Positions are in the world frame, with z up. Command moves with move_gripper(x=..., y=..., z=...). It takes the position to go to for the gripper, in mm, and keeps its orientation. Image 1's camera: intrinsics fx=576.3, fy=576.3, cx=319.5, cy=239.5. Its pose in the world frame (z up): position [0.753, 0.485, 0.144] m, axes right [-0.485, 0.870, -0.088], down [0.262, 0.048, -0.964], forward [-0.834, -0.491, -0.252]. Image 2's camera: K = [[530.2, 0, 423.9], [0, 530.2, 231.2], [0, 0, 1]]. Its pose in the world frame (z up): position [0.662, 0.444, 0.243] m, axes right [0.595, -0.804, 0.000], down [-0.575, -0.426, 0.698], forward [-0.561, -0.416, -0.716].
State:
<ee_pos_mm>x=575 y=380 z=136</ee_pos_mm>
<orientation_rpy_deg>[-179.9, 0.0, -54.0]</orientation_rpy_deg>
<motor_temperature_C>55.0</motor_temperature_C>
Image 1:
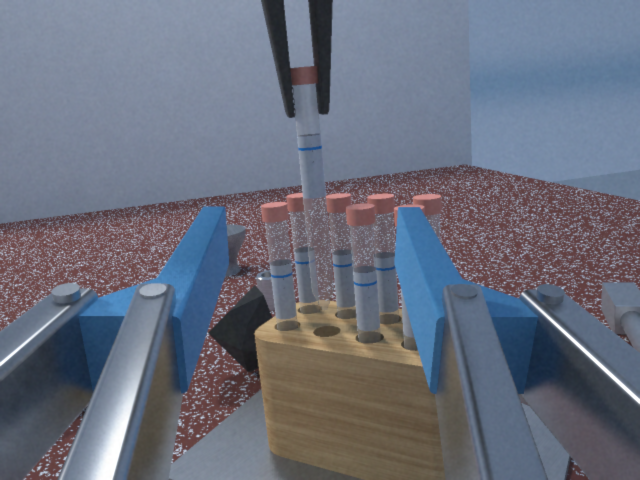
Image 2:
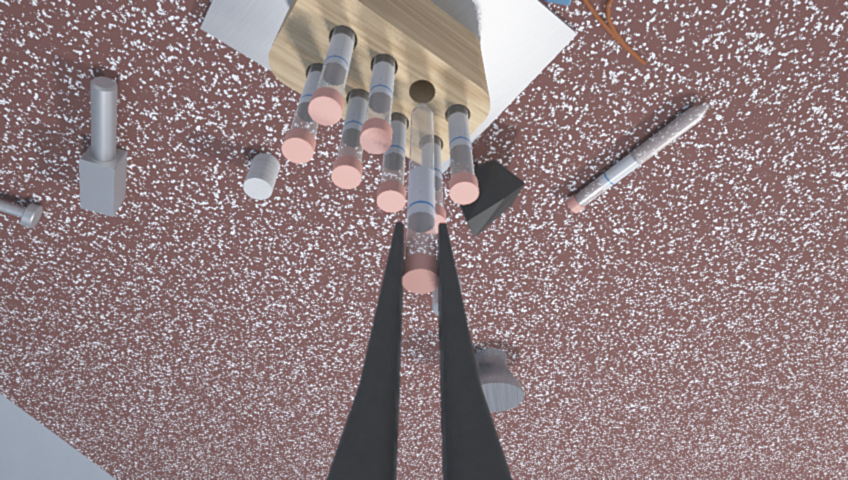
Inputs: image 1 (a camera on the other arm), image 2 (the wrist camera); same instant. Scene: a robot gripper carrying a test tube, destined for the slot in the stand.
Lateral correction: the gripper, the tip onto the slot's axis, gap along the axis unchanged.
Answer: move_gripper(x=576, y=380, z=136)
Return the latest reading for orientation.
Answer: [-179.9, 0.0, -54.0]
